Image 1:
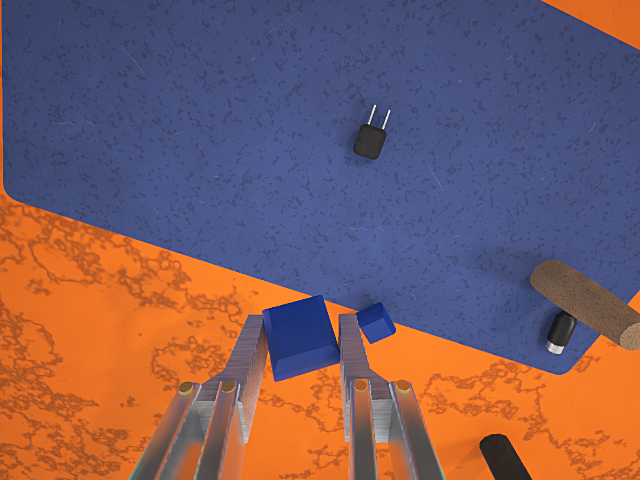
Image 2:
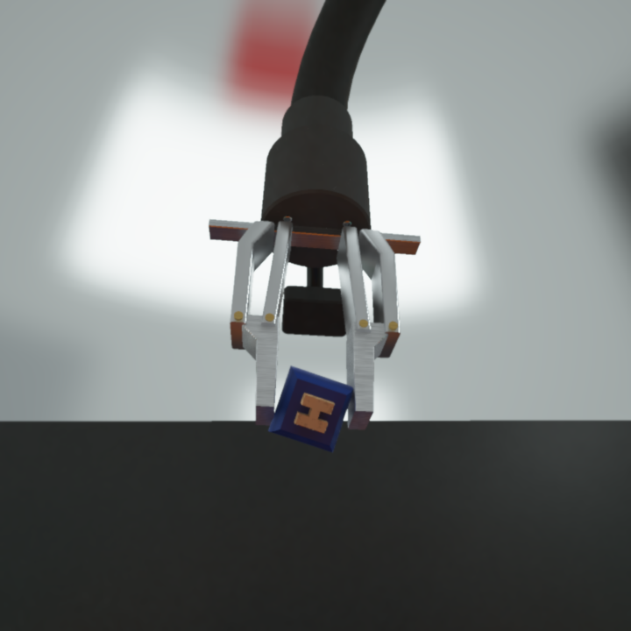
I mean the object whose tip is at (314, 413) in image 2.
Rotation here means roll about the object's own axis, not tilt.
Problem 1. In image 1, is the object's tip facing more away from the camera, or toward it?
Away
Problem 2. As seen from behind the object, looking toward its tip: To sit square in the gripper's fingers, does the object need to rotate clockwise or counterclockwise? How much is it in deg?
Clockwise, 15.5°
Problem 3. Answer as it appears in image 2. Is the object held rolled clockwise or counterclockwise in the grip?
Clockwise
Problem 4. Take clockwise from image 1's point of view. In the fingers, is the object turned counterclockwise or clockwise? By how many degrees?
Counterclockwise, 15.5°
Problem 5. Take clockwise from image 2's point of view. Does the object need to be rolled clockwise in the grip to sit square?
No
